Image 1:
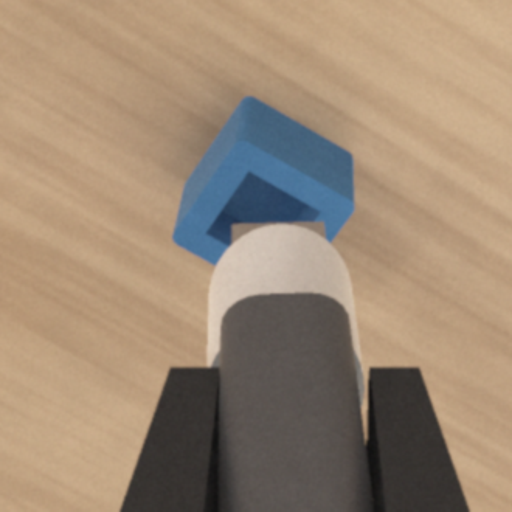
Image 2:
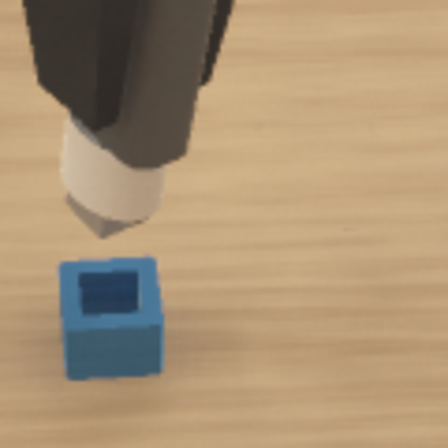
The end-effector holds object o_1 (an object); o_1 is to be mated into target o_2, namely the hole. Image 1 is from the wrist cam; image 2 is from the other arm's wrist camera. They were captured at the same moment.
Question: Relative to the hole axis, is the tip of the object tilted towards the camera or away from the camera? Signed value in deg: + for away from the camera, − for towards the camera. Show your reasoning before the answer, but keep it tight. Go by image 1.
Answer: If it were straight, the object would be seen about 33° from end-on
It's seen about 39° from end-on
Its rear end leans 39 - 33 = 6° away from the camera, so its tip points towards the camera
Answer: -6

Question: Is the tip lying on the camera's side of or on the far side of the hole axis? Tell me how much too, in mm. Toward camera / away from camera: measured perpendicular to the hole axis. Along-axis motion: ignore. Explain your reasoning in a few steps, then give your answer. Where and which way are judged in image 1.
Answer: Image 1: tip at (278, 257), hole at (262, 222)
Image 2: tip at (107, 212), hole at (110, 292)
Let g be the gap along the axis, d the offset away from image 1's camera, and s the offset to the right in image 1
s ≈ 2.2 mm
In image 1 it looks 3.6 mm out along the axis: 0.53 g + 0.85 d - 0.01 s = 3.6
In image 2 it looks 13.2 mm out along the axis: 0.72 g - 0.6 d + 0.35 s = 13.2
Solving: g = 13.7 mm, d = -4.3 mm
Answer: 4.3 mm to the camera's side

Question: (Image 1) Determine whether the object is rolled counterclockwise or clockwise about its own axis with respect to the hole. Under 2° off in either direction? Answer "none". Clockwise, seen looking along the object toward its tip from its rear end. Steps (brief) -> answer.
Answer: Across its tip, its midline runs from (235, 258) to (321, 256)
Matched to the hole, that would run from (241, 240) to (314, 274)
So it's rolled about 32° counterclockwise
Answer: counterclockwise

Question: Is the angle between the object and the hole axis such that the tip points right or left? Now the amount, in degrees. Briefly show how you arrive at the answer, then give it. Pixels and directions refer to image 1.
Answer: Tip at (278, 257)
30 mm back along its center line: (290, 476)
If it were straight, that would be at (263, 451)
The difference has a component of 29.5 px right
At about 11.38 px/mm, that's 29.5 / 11.38 = 2.6 mm
Its rear end leans asin(2.6 / 30) = 5° that way, so its tip points left
Answer: 5° left

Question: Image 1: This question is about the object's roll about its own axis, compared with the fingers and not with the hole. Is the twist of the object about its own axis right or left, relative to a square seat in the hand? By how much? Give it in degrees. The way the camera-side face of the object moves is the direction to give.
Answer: 0°
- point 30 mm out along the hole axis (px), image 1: (245, 385)
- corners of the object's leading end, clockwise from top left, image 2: (67, 205), (113, 186), (146, 220), (100, 240)
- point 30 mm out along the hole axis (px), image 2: (108, 153)
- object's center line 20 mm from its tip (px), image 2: (121, 119)
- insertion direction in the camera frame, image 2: [-0.01, 0.69, 0.73]
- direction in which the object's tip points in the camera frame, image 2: [-0.13, 0.66, 0.74]
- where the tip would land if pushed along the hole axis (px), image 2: (108, 273)
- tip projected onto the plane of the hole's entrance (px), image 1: (283, 194)

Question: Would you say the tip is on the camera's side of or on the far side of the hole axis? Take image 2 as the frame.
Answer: far side

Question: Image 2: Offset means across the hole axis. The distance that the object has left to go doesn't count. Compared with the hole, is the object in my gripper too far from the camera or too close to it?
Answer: It's too far from the camera.
